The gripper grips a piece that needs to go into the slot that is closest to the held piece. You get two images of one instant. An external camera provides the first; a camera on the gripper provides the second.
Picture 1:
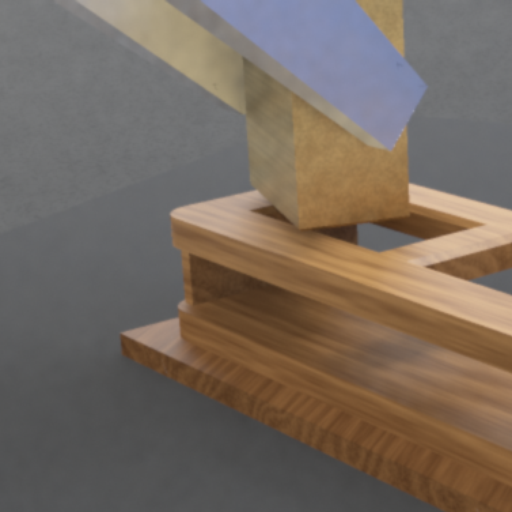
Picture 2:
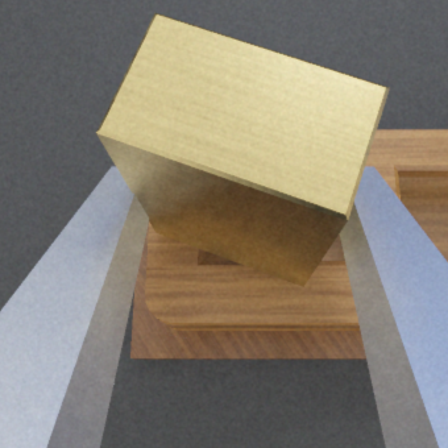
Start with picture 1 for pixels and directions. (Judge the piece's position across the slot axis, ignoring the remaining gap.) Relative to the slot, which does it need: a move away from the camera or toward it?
toward
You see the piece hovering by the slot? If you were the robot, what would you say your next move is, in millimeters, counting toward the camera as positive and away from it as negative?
+7 mm
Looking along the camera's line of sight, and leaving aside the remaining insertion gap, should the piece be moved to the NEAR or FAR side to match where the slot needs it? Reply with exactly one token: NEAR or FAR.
NEAR
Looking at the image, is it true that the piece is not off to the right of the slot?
Yes
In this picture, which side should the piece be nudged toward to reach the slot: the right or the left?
It should be nudged toward the right.
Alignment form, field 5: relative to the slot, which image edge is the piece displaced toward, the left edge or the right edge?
Left edge
